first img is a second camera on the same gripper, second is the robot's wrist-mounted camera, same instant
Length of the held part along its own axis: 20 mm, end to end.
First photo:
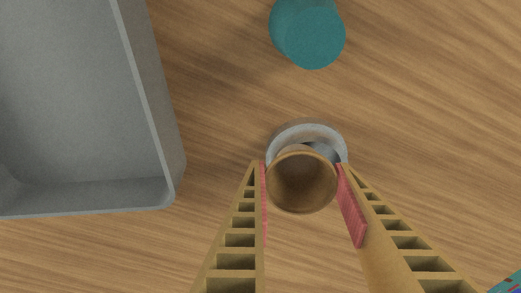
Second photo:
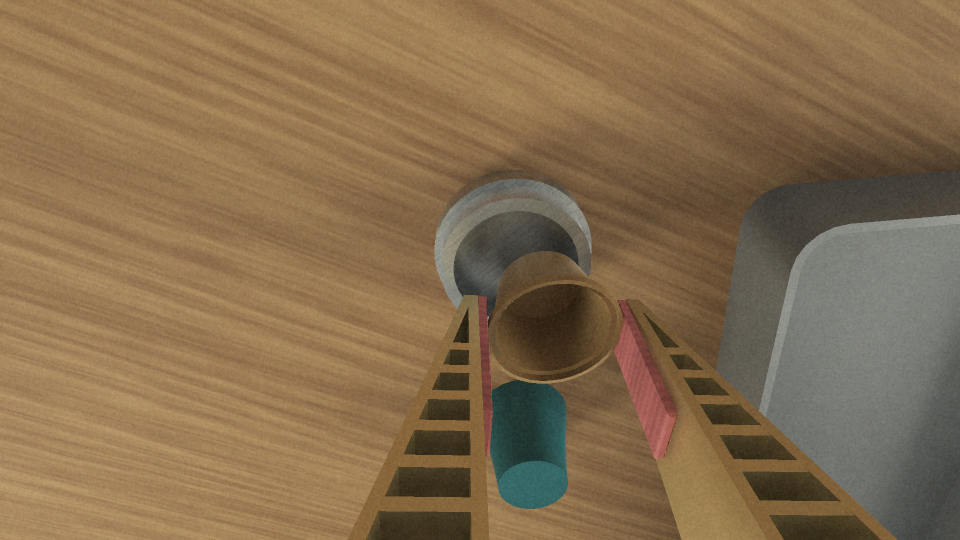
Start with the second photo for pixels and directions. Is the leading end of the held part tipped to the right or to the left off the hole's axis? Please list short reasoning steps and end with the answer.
Leading end at (540, 286)
10 mm back along its center line: (547, 310)
If it were straight, that would be at (545, 306)
The difference has a component of 1.3 px to the right
At about 3.97 px/mm, that's 1.3 / 3.97 = 0.3 mm
Its tail end leans asin(0.3 / 10) = 2° that way, so its leading end points to the left
So: left
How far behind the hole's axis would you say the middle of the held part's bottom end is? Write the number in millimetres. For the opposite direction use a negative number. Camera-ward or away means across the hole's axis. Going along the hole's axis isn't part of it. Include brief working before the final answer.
The second photo: leading end at (540, 286), hole at (516, 269)
The first photo: leading end at (297, 164), hole at (308, 169)
Let g be the gap along the axis, d the offset away from the second photo's camera, and s the offset to the right in the second photo
s ≈ 5.3 mm
In the second photo it looks 5.7 mm out along the axis: 0.49 g + 0.87 d - 0.03 s = 5.7
In the first photo it looks -3.8 mm out along the axis: 0.61 g - 0.79 d - 0.04 s = -3.8
Solving: g = 1.6 mm, d = 5.8 mm
So: +5.8
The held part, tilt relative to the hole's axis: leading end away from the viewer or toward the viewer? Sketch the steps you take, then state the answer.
If it were straight, the held part would be seen about 32° from end-on
It's seen about 39° from end-on
Its tail end leans 39 - 32 = 7° away from the viewer, so its leading end points toward the viewer
So: toward
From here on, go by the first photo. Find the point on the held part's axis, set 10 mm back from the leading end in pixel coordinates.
(298, 174)
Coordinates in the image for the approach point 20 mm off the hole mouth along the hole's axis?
(315, 195)
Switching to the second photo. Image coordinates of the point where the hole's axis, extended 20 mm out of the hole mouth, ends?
(523, 309)
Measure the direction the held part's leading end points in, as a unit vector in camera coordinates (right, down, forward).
[-0.09, -0.58, 0.81]
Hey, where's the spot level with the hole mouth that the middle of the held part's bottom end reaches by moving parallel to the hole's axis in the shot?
(539, 283)
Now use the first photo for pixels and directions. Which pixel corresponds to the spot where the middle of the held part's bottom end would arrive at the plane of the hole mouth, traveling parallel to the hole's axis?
(297, 162)
